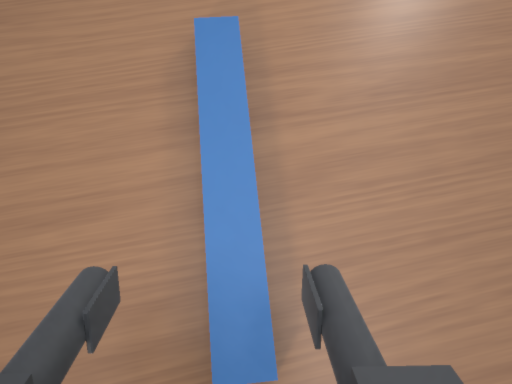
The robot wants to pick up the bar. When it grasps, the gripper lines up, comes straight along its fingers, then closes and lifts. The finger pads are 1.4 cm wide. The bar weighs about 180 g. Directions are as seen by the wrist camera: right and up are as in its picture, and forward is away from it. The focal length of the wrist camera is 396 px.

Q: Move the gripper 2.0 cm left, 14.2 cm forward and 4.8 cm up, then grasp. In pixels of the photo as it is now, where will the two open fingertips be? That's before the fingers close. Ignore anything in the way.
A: (160, 168) and (251, 169)

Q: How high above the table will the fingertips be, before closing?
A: 1.0 cm

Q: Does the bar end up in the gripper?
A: No.

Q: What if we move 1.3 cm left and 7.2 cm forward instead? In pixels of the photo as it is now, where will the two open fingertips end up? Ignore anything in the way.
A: (142, 252) and (262, 251)

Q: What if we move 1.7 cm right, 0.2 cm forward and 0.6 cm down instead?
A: (167, 298) and (347, 295)

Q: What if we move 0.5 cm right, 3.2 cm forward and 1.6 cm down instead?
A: (157, 304) and (305, 302)

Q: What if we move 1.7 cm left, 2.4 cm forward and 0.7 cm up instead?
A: (97, 253) and (254, 251)
